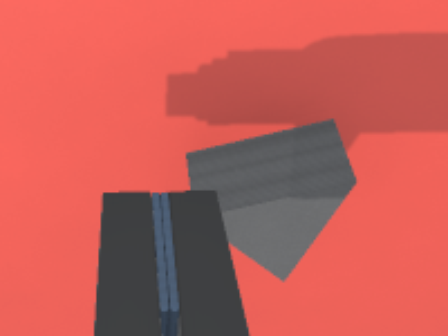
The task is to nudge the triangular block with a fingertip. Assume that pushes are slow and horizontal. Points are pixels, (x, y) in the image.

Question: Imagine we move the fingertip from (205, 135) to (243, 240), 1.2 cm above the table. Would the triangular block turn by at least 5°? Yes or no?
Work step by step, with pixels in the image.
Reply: In the image, it goes mostly down.
The center of mass is at (269, 194). Projected to the push's height, it's at (272, 207).
The push's line passes left of the center of mass.
Pushing down, left of the center of mass, turns it counterclockwise.
Answer: Yes
